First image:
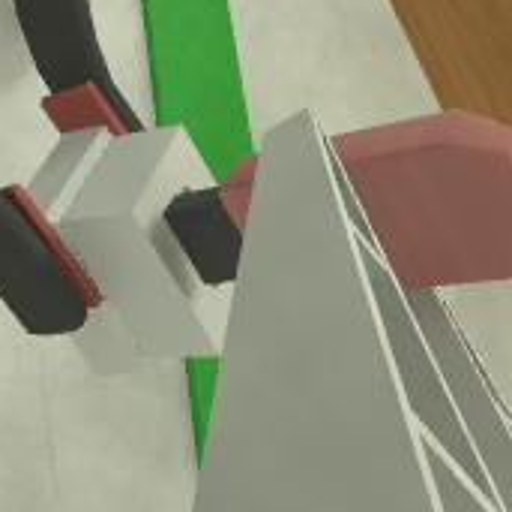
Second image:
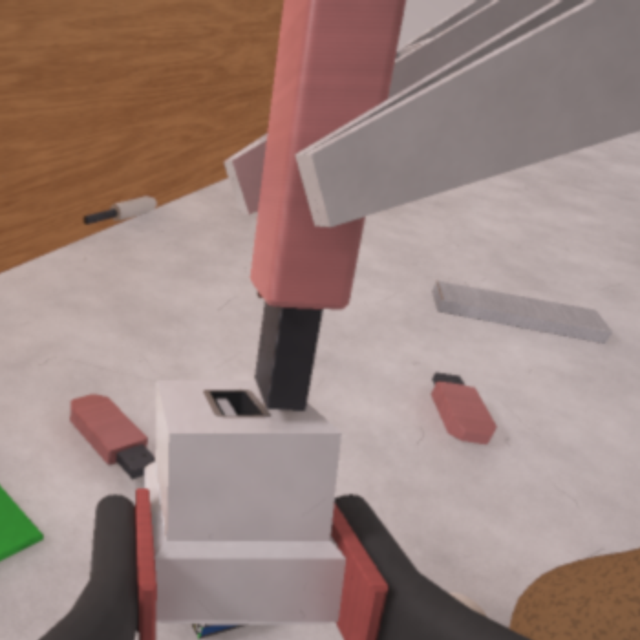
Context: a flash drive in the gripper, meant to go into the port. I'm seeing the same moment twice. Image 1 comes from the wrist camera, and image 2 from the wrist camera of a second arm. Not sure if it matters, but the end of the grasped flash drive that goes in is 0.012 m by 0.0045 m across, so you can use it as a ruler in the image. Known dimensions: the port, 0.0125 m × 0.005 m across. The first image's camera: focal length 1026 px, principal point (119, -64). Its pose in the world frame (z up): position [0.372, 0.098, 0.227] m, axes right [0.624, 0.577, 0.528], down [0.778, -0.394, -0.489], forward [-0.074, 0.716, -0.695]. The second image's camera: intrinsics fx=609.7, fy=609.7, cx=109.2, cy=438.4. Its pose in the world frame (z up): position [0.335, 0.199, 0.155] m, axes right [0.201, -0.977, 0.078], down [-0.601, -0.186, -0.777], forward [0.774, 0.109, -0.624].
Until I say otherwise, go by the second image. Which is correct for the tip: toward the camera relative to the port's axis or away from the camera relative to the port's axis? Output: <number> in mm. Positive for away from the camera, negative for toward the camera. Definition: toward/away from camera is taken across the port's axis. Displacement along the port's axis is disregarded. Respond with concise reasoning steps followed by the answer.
The second image: tip at (278, 394), port at (234, 402)
The first image: tip at (189, 239), port at (200, 236)
Let g be the gap along the axis, d the offset away from the second image's camera, and s the offset to the right in the second image
s ≈ 5.2 mm
In the second image it looks 1.2 mm out along the axis: 0.97 g + 0.25 d - 0.01 s = 1.2
In the first image it looks 0.2 mm across the axis (down is positive): 0.89 d + 0.46 s = 0.2
Solving: g = 1.9 mm, d = -2.5 mm
Answer: -2.5
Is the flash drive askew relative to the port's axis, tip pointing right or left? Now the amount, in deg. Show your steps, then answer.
Tip at (278, 394)
30 mm back along its center line: (320, 116)
If it were straight, that would be at (299, 119)
The difference has a component of 19.8 px right
At about 10.03 px/mm, that's 19.8 / 10.03 = 2.0 mm
Its tail end leans asin(2.0 / 30) = 4° that way, so its tip points left
Answer: left, 4 degrees
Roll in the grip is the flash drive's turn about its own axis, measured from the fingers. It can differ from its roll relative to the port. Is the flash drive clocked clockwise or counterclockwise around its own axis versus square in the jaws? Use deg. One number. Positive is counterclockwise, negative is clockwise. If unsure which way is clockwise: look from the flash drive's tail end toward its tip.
-13
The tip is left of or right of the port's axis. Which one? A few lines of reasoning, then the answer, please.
Tip at (278, 394), port at (234, 402)
Gap along the axis ≈ 1.9 mm
Pushed straight in, it lands at (276, 409)
Its miss has a component of 42.8 px right
Scale that way ≈ 8.19 px/mm
Offset = 42.8 / 8.19 = 5.2 mm
Answer: right
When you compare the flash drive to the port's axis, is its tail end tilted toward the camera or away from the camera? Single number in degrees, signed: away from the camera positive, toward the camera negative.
-4
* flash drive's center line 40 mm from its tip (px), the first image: (460, 196)
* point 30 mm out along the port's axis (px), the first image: (398, 213)
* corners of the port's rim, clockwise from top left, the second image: (208, 390), (244, 390), (264, 415), (222, 416)
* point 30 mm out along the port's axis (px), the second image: (248, 145)
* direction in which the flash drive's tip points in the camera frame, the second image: [-0.04, 0.92, 0.39]
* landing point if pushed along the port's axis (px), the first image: (177, 240)
